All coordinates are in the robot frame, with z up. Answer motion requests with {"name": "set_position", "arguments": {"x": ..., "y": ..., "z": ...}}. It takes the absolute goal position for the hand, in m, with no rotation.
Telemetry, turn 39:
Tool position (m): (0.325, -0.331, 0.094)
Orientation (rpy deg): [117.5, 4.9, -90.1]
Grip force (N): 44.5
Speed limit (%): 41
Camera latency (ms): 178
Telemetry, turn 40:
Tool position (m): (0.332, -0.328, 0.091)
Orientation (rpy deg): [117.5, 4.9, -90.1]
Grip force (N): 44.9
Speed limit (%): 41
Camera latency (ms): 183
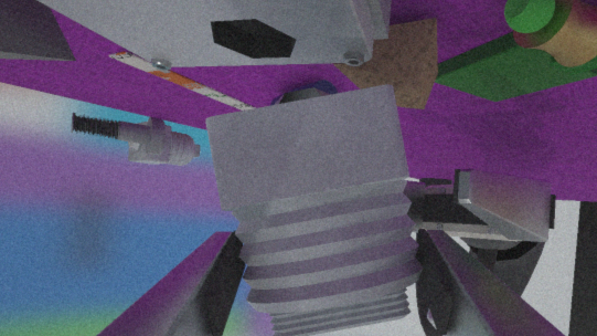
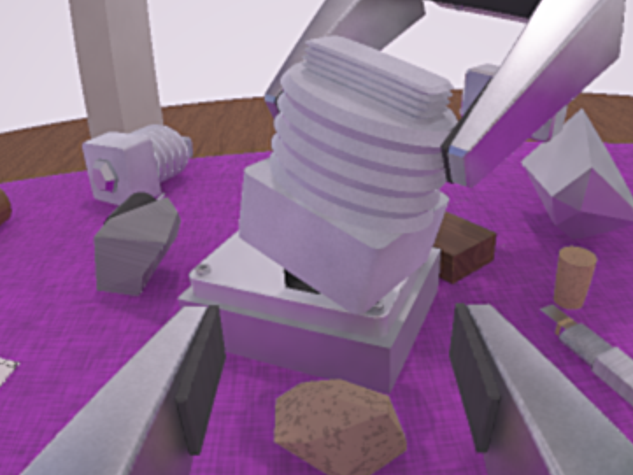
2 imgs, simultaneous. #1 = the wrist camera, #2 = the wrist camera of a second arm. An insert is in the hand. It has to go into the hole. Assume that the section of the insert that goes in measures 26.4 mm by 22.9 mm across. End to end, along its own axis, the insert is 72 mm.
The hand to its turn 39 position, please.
{"name": "set_position", "arguments": {"x": 0.325, "y": -0.331, "z": 0.094}}

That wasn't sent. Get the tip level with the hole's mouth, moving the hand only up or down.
{"name": "set_position", "arguments": {"x": 0.332, "y": -0.328, "z": 0.077}}

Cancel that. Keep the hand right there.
{"name": "set_position", "arguments": {"x": 0.332, "y": -0.328, "z": 0.091}}

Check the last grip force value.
44.9 N
